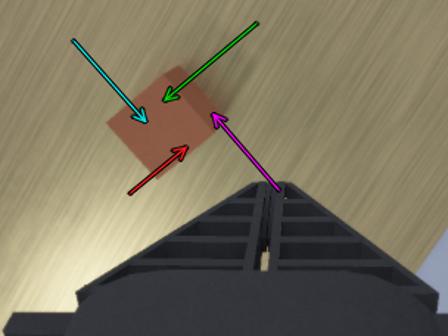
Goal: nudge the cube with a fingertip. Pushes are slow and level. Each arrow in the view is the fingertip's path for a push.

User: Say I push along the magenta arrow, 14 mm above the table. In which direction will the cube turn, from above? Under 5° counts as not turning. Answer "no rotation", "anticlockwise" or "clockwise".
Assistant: anticlockwise
